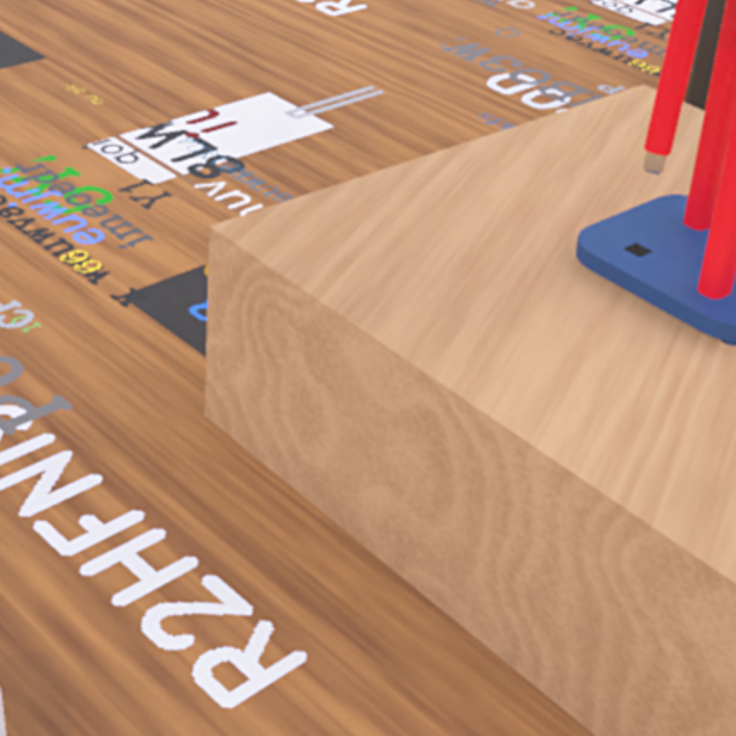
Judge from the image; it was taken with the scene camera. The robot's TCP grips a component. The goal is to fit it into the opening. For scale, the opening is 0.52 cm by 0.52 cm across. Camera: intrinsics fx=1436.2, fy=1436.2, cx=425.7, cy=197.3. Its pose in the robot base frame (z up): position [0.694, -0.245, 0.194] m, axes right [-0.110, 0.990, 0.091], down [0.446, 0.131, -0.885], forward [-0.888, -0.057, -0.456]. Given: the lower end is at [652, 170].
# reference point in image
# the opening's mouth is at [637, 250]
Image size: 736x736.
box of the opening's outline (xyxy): [622, 242, 653, 257]
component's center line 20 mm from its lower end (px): [671, 90]
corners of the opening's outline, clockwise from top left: [622, 248], [636, 242], [653, 251], [639, 257]
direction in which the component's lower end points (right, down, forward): [-0.13, 0.86, 0.49]
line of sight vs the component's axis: 63.5 deg
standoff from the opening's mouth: 21.6 mm
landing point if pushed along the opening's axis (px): [637, 253]
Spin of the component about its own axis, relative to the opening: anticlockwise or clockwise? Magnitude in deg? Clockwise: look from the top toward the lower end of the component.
Can't tell exactly from this view: somewhere between 17.0 deg anticlockwise and 57.0 deg anticlockwise. A closer look or another angle would help.
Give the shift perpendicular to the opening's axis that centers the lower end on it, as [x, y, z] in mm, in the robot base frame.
[-1.6, 0.1, 0.0]
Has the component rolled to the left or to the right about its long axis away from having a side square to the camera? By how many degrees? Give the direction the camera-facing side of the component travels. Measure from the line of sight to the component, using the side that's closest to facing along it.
Hard to tell from this view: probably between 19.0 deg left and 20.0 deg right. I'd look again from closer, or from another side.
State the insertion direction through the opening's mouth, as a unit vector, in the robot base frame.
[0.00, 0.00, -1.00]
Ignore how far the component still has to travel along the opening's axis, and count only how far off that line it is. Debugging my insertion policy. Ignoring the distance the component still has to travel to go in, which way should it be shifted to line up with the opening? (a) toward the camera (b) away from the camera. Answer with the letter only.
b
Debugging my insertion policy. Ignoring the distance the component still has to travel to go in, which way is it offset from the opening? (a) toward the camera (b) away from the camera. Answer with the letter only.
a
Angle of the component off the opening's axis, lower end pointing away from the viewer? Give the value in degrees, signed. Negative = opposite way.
1.7
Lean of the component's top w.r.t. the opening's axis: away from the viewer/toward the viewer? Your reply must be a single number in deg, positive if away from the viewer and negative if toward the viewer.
-1.7
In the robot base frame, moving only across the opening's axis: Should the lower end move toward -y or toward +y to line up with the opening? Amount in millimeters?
0.1 mm +y
